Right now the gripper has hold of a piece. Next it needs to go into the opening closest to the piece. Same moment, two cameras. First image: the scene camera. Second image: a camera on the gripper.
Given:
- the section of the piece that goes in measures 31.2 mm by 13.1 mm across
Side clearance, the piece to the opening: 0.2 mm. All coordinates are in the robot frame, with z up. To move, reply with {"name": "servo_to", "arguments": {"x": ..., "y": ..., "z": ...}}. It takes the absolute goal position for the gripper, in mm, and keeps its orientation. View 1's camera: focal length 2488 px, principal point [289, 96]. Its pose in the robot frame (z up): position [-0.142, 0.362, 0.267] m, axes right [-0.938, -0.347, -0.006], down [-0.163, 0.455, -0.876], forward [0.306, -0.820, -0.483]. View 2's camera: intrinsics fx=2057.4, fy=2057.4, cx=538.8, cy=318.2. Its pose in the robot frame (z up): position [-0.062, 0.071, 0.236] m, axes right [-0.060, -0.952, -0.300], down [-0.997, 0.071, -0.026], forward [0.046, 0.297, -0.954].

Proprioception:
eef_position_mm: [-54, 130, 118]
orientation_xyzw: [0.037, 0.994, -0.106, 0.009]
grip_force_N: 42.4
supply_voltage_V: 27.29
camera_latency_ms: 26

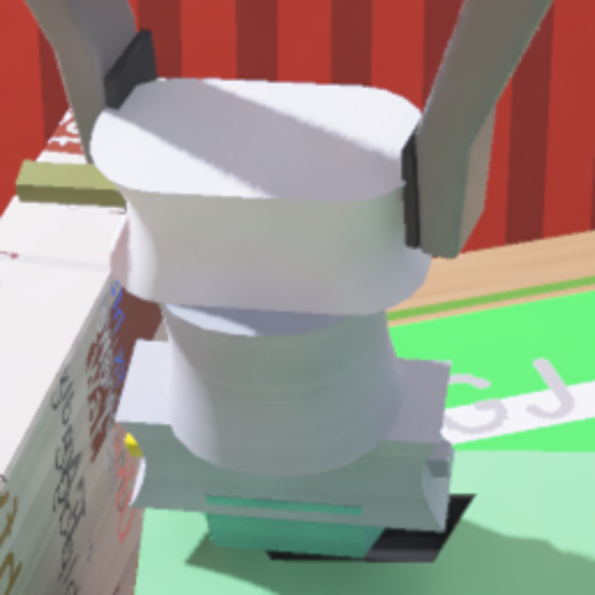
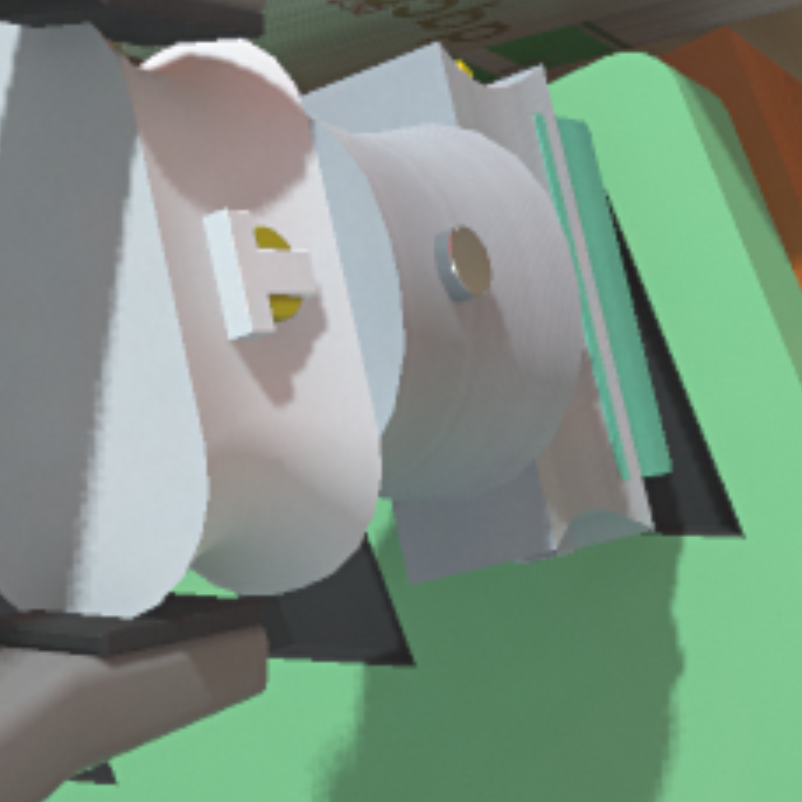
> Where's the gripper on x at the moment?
-54
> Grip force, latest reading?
42.4 N
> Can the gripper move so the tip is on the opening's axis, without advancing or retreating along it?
{"name": "servo_to", "arguments": {"x": -61, "y": 128, "z": 118}}
